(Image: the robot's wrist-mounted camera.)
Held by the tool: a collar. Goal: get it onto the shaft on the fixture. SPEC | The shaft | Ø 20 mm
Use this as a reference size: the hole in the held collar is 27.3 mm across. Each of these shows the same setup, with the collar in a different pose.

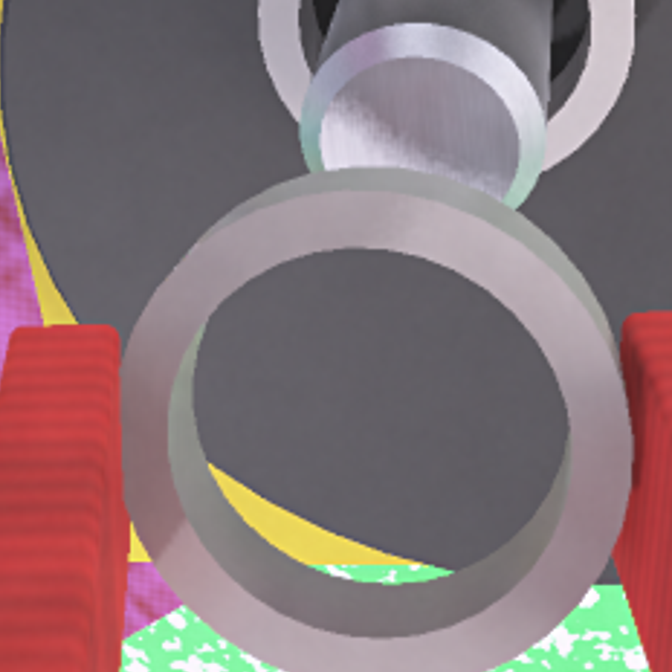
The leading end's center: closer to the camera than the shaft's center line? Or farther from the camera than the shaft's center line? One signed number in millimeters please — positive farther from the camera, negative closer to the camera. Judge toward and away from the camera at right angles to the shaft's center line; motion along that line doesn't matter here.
10.6
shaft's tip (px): [419, 147]

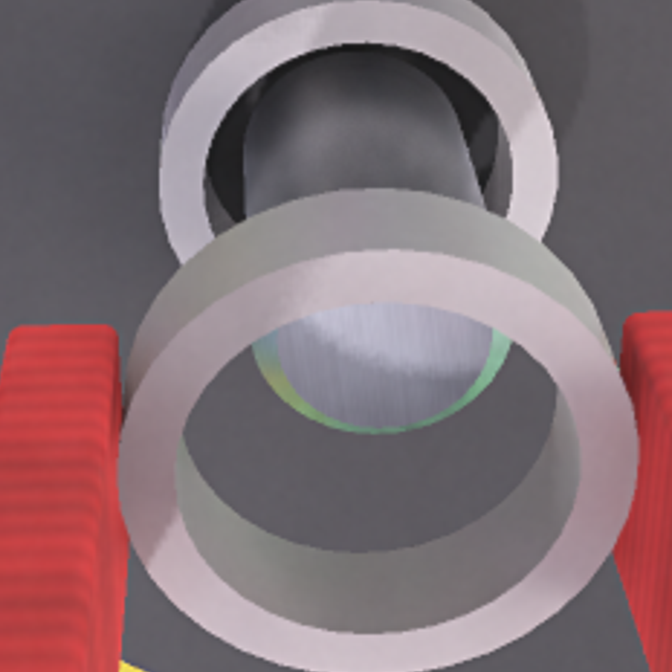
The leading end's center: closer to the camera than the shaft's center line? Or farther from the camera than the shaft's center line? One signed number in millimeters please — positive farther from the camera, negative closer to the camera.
1.6
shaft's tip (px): [384, 338]

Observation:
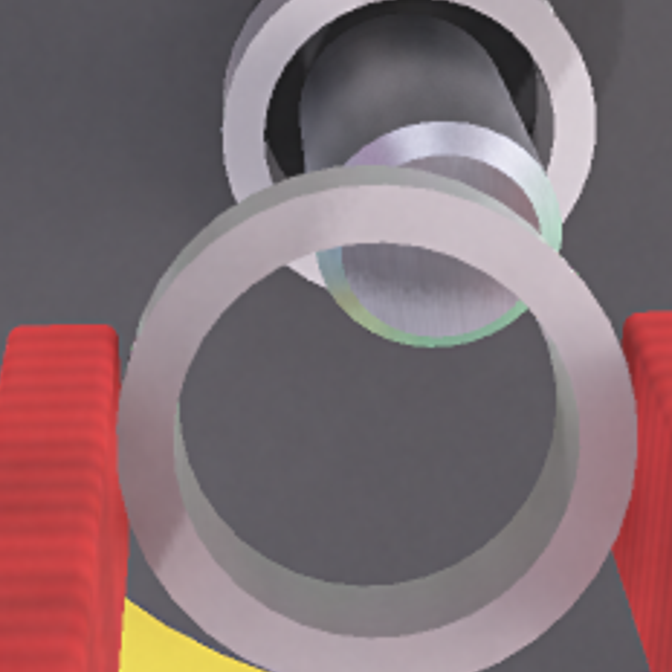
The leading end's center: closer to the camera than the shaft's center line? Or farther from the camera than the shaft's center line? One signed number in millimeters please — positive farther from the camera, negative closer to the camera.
3.6
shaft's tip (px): [441, 247]

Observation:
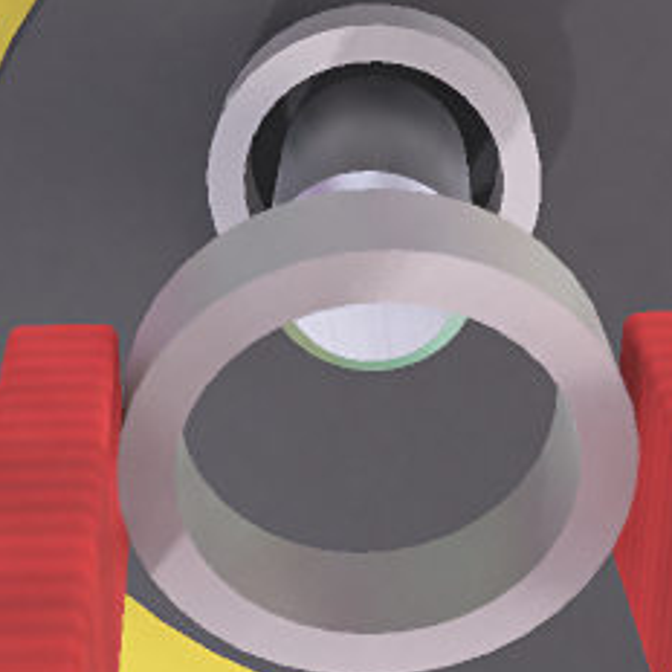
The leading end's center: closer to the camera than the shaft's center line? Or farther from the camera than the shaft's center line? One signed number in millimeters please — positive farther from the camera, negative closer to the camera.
-5.1
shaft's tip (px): [369, 282]

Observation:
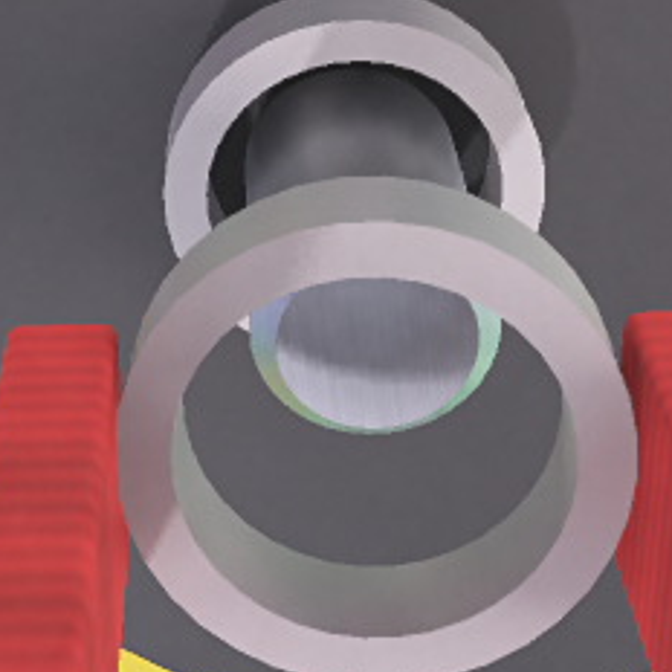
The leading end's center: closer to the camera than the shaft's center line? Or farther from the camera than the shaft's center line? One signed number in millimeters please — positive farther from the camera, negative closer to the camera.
-2.2
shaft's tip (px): [377, 344]

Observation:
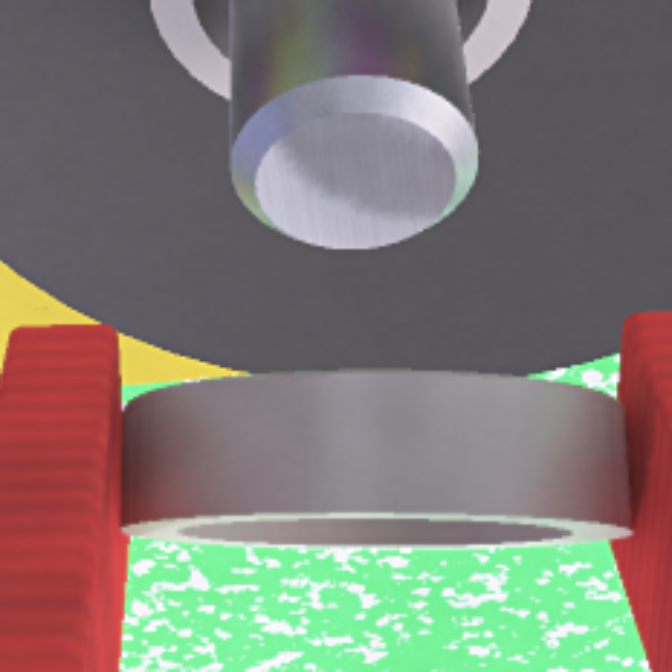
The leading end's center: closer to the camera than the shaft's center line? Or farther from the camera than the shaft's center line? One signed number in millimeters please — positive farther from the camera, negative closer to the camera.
0.9
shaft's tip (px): [355, 183]

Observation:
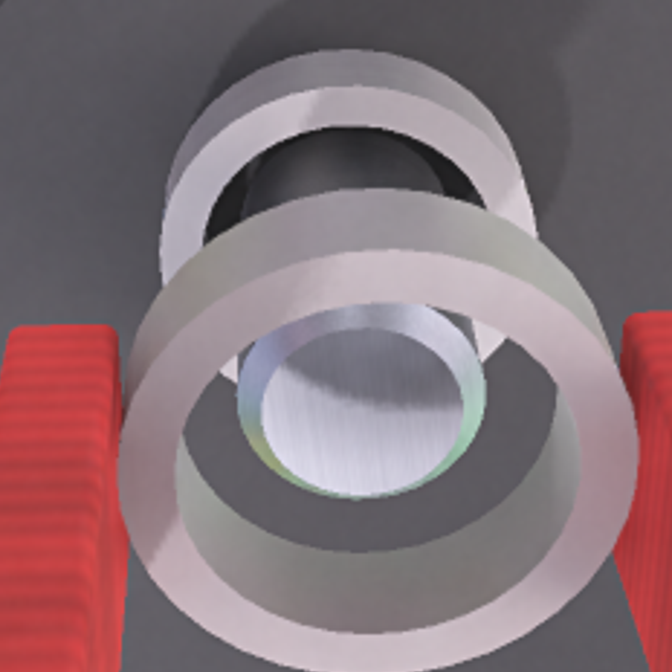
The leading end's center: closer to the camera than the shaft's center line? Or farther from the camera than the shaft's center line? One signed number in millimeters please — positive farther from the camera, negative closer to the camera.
-8.2
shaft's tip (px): [362, 413]

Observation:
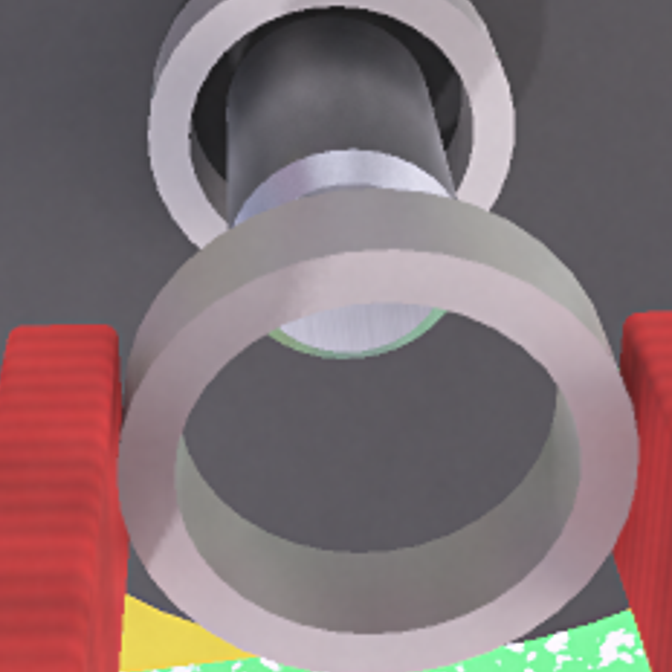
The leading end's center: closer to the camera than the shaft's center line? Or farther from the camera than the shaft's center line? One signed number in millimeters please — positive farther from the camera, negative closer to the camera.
0.0
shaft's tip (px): [349, 269]
